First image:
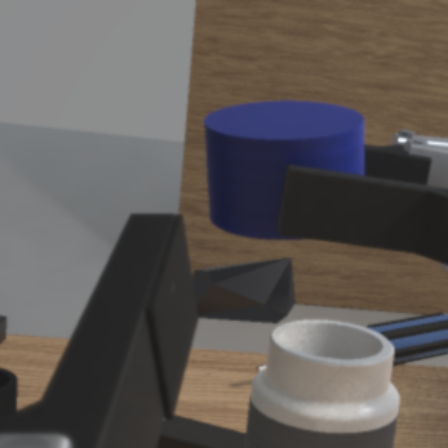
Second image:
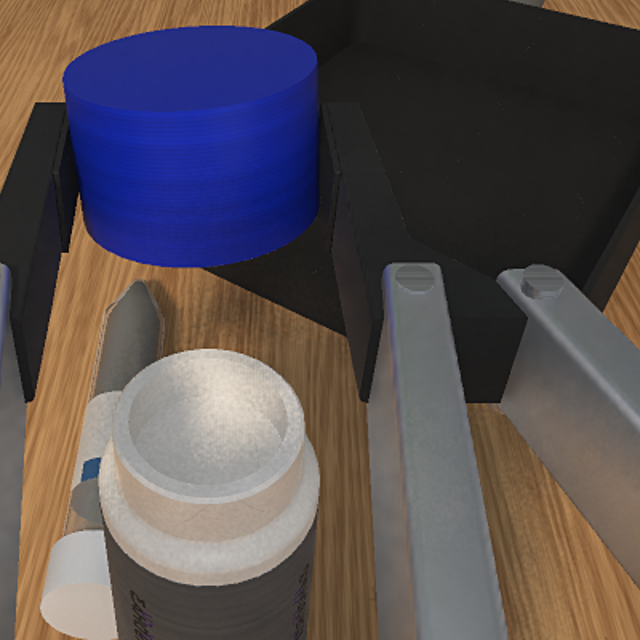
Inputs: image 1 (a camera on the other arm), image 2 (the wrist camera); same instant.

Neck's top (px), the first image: x=332, y=340
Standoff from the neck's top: 33.4 mm
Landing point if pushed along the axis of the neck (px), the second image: x=204, y=350
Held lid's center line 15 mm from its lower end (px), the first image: x=285, y=157
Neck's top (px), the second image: x=207, y=416
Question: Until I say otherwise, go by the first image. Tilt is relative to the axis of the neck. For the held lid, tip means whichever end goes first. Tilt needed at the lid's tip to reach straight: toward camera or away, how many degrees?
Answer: Toward, 5°
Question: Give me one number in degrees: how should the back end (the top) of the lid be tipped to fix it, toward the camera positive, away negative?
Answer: -5°
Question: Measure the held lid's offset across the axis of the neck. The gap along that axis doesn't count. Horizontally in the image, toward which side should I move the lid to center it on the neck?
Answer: The right.
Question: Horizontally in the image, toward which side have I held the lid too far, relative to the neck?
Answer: The left.
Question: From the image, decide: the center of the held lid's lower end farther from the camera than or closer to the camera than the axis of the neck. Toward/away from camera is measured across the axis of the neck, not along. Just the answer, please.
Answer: Closer
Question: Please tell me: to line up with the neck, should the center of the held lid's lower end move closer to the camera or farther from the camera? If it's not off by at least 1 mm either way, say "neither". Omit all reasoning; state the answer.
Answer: Farther
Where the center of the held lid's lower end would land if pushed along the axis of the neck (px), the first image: x=273, y=338
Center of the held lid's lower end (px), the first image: x=287, y=214
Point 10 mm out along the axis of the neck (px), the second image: x=206, y=376
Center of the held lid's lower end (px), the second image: x=201, y=205
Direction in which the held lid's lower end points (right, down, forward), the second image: [0.07, 0.90, 0.43]
